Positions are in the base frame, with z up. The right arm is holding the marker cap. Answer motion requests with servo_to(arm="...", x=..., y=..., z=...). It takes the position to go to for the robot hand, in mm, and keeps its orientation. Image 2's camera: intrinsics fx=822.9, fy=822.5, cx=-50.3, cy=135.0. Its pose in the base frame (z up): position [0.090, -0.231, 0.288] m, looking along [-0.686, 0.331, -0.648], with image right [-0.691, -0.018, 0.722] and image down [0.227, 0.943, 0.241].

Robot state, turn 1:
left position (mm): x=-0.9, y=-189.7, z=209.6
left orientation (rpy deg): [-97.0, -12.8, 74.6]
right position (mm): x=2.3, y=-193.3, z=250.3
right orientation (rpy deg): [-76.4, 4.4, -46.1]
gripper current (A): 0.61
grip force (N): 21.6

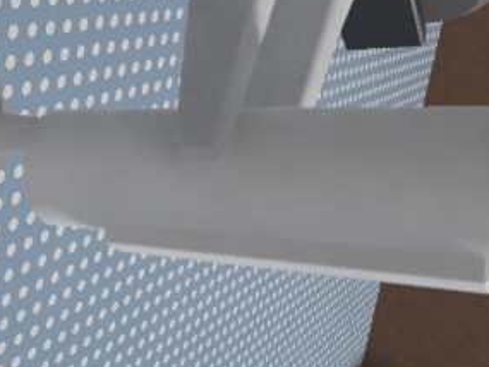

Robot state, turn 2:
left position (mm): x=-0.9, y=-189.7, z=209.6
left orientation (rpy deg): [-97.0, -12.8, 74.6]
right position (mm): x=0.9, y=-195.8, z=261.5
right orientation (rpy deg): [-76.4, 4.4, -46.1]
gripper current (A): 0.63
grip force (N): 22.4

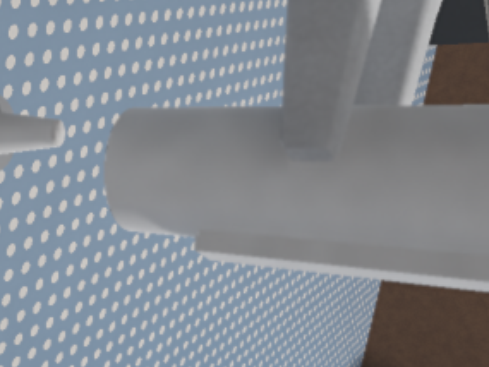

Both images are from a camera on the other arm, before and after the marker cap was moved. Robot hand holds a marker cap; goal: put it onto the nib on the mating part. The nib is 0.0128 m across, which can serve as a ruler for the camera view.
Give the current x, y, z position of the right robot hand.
x=0.9, y=-195.8, z=261.5
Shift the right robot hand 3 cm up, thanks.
servo_to(arm="right", x=0.9, y=-195.8, z=291.5)
